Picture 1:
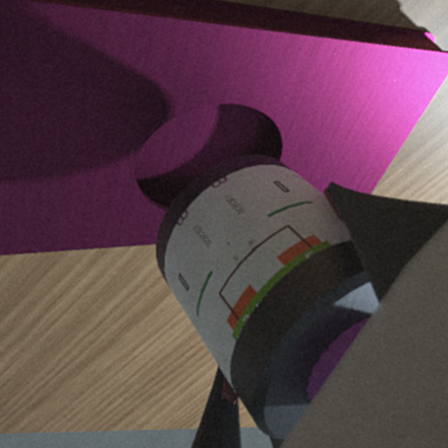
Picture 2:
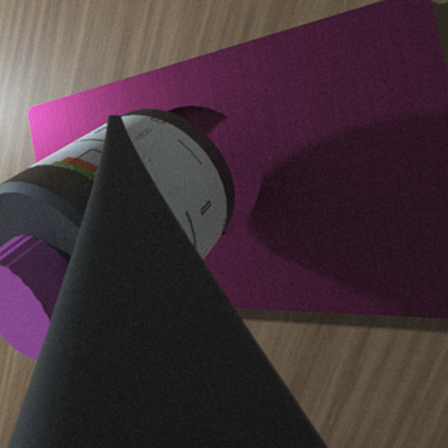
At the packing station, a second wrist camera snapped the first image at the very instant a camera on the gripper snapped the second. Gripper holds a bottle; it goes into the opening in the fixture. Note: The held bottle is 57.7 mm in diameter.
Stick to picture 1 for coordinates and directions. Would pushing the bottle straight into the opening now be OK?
Not yet. Tilt the bottle's back end 15 deg left and 11 deg farther from the camera, pivoting on its leading end. Shift the bottle 1.3 mm right. Then push it straight in.
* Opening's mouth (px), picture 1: (211, 164)
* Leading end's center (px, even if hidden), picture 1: (231, 225)
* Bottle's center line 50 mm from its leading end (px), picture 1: (317, 321)
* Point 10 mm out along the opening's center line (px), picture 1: (218, 182)
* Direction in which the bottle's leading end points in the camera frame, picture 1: [-0.51, -0.45, 0.73]
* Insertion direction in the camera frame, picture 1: [-0.31, -0.69, 0.65]
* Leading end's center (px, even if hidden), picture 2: (161, 179)
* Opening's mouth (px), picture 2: (190, 173)
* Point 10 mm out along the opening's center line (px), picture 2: (181, 175)
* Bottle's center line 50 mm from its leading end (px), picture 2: (79, 251)
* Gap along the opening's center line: 30.5 mm
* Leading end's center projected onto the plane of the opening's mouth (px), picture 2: (191, 170)
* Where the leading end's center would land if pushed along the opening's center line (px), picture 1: (208, 166)
